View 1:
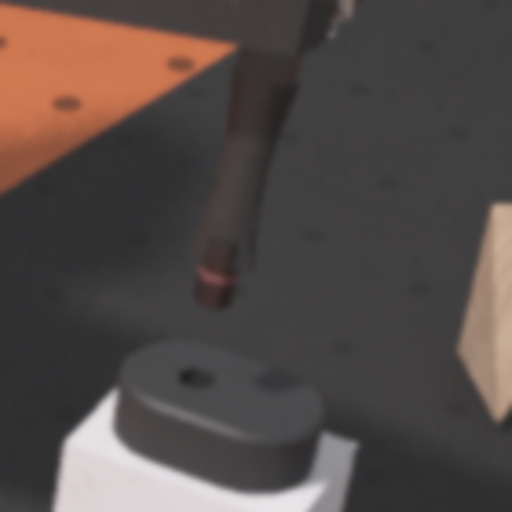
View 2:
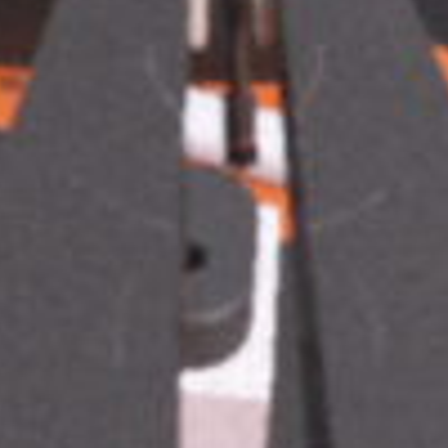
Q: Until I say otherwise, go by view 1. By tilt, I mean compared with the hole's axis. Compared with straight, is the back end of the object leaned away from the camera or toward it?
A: Away from the camera

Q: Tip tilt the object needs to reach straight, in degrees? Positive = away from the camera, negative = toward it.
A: +5°

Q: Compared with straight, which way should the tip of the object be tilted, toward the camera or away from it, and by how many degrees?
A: Away from the camera, 5°

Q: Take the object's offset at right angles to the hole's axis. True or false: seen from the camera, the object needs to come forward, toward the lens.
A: False

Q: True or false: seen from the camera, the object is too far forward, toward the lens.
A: True

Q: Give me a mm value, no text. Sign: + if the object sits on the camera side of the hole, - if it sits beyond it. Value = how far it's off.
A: 5.9

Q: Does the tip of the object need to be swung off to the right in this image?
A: Yes.

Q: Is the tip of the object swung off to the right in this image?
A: No.
